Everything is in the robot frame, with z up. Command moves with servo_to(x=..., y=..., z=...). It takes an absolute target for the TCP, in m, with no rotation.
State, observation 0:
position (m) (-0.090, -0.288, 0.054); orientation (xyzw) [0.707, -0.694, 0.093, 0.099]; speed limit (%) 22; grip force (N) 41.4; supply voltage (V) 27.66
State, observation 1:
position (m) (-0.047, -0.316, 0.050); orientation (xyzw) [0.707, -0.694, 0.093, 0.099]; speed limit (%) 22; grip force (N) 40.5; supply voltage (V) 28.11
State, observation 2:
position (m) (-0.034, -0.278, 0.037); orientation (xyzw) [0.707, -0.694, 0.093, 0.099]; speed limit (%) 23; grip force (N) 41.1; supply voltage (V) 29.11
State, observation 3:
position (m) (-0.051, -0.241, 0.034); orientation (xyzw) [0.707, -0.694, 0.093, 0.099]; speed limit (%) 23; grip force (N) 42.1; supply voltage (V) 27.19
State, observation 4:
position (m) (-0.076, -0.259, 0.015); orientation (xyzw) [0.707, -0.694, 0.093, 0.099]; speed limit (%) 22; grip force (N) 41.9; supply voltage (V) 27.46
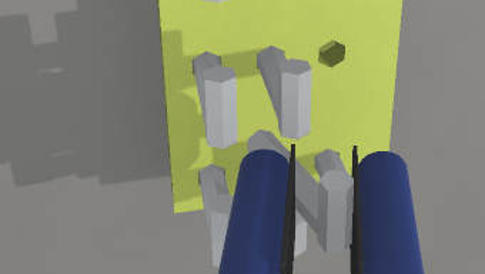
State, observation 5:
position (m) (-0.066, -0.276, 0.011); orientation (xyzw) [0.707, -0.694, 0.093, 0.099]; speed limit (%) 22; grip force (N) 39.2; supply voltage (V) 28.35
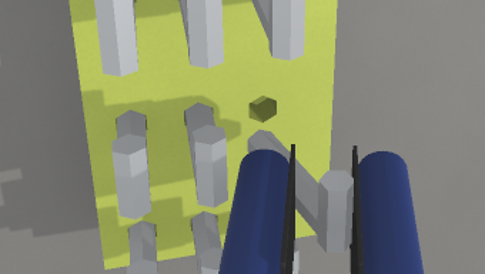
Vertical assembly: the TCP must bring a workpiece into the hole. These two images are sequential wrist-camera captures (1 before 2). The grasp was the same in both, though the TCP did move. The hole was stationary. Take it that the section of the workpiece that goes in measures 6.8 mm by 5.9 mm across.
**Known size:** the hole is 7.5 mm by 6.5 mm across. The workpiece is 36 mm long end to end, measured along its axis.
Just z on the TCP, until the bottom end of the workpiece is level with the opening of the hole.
servo_to(x=-0.066, y=-0.276, z=0.004)
